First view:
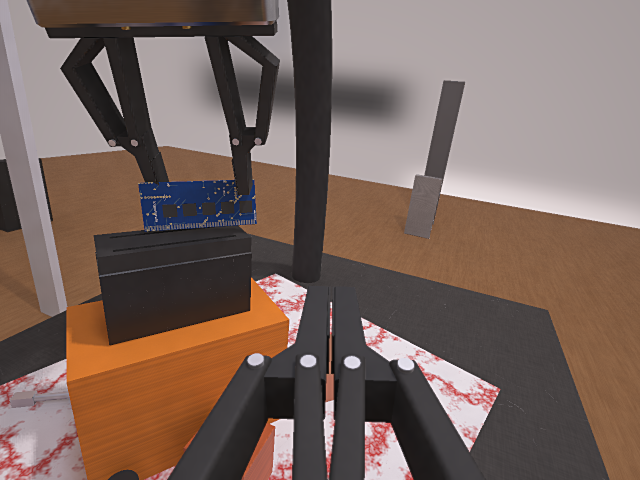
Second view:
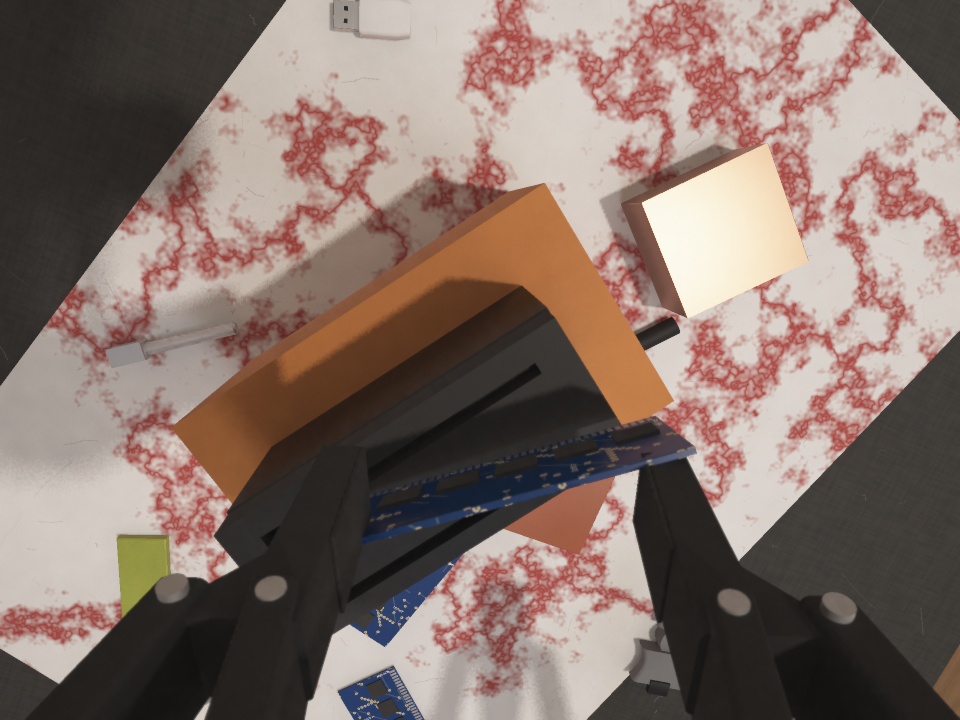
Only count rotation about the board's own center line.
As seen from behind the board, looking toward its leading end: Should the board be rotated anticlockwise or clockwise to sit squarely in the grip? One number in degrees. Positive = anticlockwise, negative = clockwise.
-17
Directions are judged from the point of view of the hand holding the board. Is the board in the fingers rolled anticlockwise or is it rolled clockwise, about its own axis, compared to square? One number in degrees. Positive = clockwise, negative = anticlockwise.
-17
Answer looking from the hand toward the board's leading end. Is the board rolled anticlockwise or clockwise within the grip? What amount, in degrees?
17° anticlockwise
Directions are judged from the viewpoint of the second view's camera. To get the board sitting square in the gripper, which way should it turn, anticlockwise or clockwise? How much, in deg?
17° clockwise
